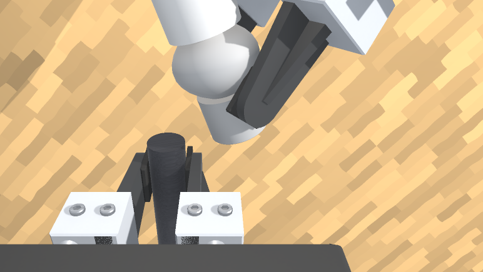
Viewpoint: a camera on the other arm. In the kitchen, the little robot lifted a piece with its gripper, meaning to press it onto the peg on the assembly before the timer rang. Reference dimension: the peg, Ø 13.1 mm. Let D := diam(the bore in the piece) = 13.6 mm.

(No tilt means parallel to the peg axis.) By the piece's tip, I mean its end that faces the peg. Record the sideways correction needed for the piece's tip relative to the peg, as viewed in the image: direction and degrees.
Left, 19°
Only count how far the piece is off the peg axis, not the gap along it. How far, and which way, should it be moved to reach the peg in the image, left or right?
25.4 mm left
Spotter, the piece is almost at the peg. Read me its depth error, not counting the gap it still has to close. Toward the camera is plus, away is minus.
-2.0 mm
